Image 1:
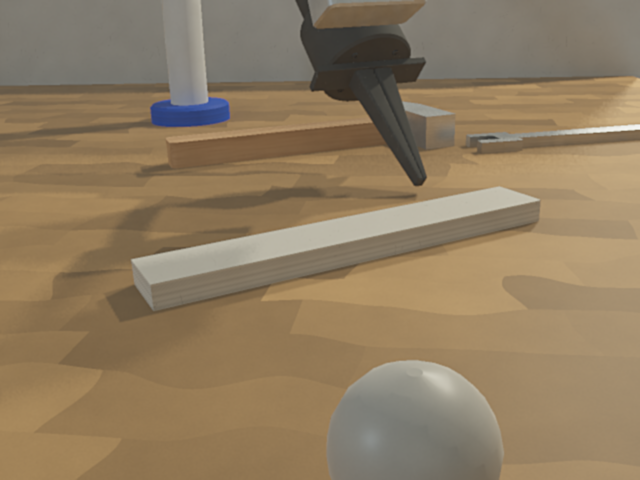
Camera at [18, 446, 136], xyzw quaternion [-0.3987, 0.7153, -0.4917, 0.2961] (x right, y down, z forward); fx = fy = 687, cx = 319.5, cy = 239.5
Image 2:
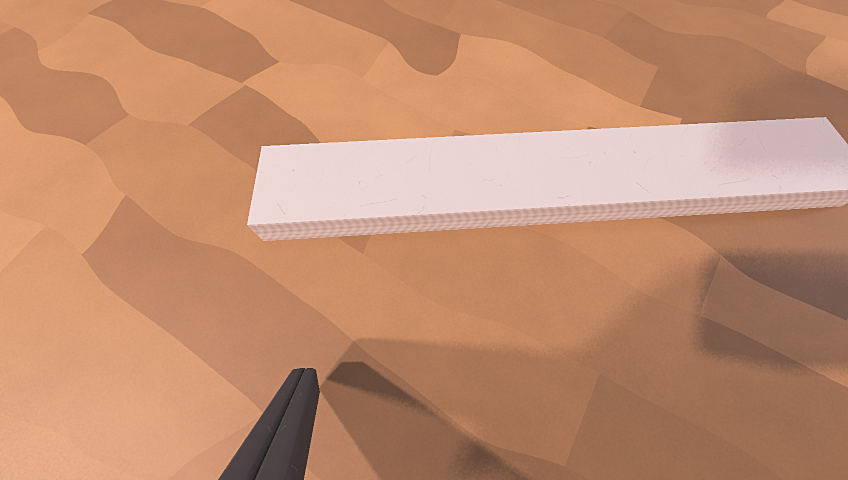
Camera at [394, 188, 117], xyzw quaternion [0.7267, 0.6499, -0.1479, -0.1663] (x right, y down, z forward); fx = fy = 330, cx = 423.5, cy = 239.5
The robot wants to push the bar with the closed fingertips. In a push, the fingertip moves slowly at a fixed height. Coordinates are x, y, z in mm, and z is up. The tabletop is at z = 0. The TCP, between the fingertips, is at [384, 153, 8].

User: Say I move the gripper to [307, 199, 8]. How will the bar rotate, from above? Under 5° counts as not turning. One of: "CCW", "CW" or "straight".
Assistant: CW

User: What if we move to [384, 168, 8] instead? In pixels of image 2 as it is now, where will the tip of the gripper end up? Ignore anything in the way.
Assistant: [357, 371]
